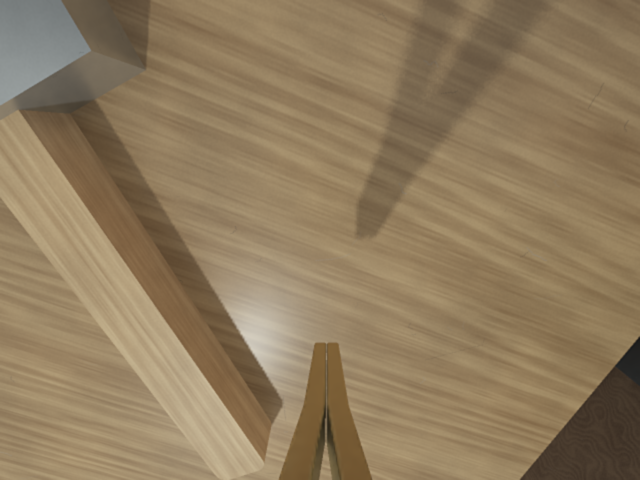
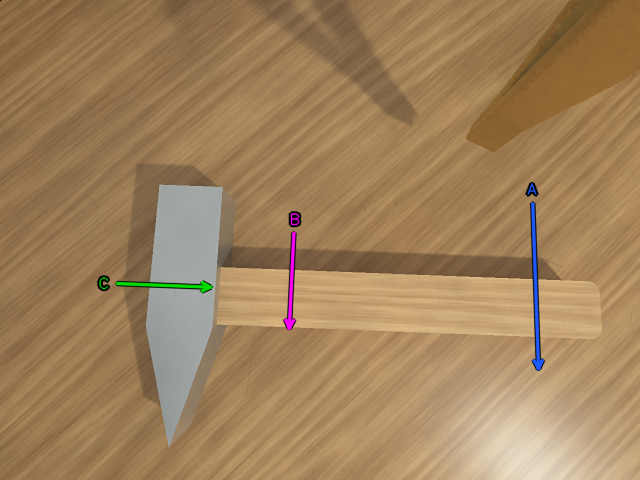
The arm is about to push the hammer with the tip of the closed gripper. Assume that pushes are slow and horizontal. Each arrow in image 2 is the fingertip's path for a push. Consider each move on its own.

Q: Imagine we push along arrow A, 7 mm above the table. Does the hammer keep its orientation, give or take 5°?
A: No.

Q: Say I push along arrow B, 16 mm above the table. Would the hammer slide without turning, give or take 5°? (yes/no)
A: no
